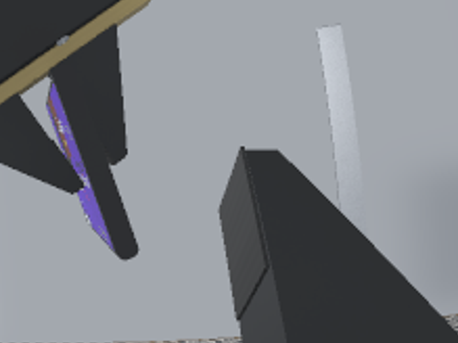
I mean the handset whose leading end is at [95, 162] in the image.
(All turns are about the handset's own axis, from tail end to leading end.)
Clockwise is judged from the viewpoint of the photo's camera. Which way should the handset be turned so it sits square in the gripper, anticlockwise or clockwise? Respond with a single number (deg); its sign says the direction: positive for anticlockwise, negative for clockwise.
16
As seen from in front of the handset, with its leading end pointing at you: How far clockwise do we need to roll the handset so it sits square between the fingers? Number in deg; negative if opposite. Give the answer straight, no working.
-16
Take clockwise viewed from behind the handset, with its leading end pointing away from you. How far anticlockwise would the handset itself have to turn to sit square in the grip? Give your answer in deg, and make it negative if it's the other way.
-16
